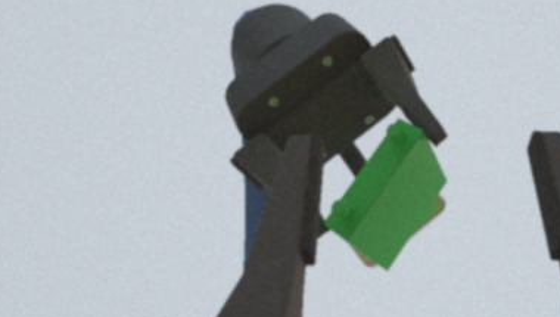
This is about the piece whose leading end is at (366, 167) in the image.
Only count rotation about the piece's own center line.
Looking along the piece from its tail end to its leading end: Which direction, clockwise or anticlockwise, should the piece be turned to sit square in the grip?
Anticlockwise
